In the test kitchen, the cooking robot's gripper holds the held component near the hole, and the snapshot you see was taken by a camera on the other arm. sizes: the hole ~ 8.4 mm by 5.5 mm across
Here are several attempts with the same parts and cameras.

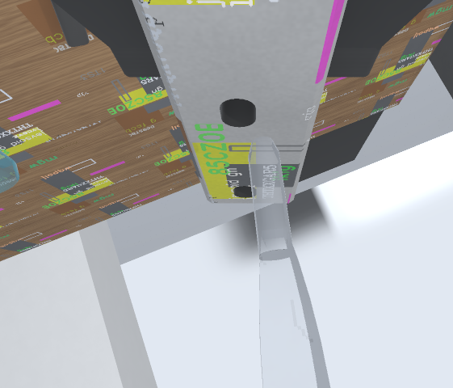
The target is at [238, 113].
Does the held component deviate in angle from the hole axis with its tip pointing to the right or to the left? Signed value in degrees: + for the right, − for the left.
-6.4

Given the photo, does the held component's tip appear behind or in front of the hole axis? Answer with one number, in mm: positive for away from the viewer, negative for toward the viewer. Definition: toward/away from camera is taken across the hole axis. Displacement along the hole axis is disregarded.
1

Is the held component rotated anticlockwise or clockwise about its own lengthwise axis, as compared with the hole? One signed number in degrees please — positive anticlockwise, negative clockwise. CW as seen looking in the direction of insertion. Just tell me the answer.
0.0
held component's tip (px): [261, 144]
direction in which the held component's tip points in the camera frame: [-0.11, -0.93, 0.34]

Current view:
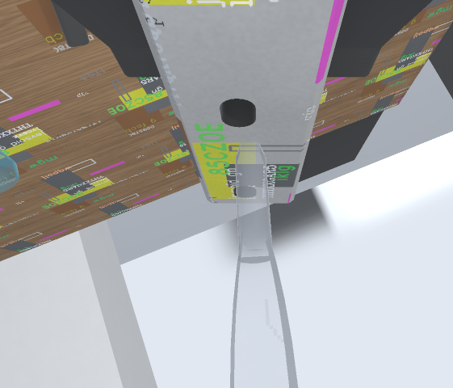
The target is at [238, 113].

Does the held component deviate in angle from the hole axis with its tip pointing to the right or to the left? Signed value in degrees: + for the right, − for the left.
-3.0

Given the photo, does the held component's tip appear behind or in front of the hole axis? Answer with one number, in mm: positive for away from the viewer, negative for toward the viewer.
2

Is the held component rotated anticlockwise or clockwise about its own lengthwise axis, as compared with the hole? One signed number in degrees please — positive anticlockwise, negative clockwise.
-1.0
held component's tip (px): [249, 149]
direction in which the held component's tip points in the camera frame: [-0.06, -0.91, 0.40]

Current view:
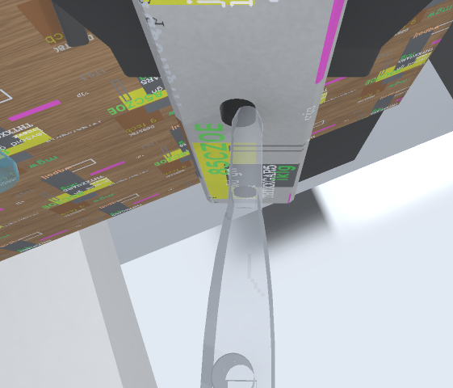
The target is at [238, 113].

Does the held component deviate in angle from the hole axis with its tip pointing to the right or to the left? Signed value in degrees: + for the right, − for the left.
1.0

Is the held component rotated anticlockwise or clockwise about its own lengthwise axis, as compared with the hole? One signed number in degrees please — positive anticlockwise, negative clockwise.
0.0
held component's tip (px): [247, 116]
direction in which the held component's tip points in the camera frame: [0.01, -0.89, 0.45]

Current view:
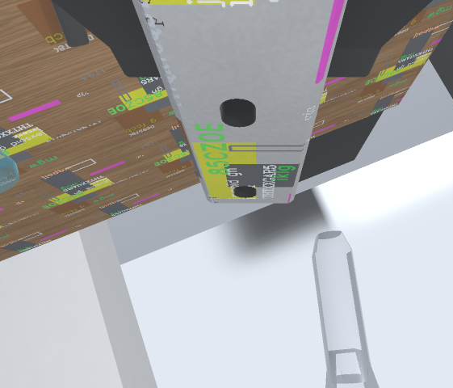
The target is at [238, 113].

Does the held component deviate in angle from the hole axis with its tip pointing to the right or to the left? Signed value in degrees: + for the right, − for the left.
-5.1

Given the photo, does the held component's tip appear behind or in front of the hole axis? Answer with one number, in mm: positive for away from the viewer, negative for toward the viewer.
-3

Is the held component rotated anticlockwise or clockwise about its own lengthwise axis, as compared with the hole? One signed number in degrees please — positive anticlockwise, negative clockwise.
0.0
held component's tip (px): [328, 235]
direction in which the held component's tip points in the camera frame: [-0.09, -0.95, 0.31]

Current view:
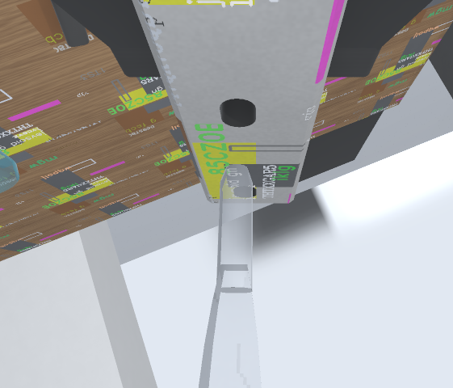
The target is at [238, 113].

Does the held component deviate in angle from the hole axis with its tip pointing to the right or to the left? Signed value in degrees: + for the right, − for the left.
0.1

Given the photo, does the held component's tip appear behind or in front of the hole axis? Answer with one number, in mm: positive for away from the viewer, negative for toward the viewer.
0

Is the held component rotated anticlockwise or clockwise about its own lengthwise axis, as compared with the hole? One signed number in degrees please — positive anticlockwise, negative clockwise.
0.0
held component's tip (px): [237, 171]
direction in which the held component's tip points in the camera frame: [0.00, -0.94, 0.34]

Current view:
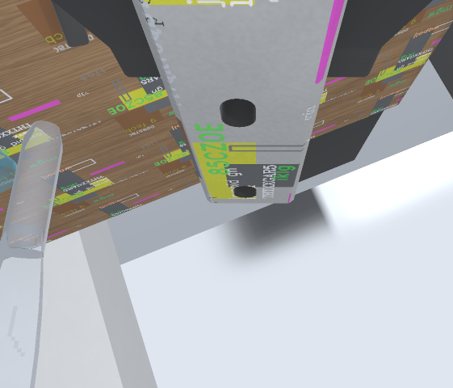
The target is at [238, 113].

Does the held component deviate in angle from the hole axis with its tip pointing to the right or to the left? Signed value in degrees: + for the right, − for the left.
0.0

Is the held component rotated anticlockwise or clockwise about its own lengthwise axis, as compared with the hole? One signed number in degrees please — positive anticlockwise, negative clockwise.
-25.1
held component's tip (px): [46, 129]
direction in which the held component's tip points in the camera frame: [0.00, -0.94, 0.33]

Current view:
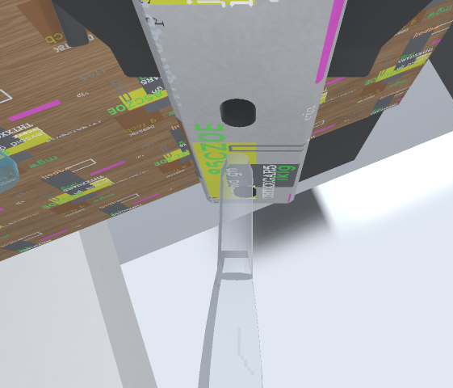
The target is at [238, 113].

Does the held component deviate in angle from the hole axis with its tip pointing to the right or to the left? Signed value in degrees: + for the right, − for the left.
0.0

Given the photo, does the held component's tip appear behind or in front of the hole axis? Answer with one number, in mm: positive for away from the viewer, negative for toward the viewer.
0

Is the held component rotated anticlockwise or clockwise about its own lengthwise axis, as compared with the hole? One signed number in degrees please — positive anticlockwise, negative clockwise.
0.0
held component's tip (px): [237, 159]
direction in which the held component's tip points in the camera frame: [0.00, -0.94, 0.33]

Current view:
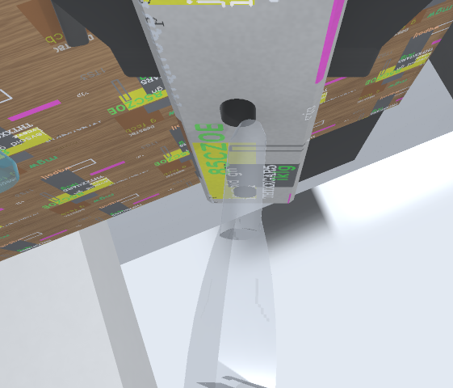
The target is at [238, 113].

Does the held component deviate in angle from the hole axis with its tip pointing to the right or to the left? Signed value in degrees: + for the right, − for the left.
3.8

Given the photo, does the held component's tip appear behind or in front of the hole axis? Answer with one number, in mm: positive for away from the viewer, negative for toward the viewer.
1

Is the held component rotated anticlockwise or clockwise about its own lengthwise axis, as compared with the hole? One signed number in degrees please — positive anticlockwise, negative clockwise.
-25.9
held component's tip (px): [248, 127]
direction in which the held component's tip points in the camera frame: [0.07, -0.94, 0.34]
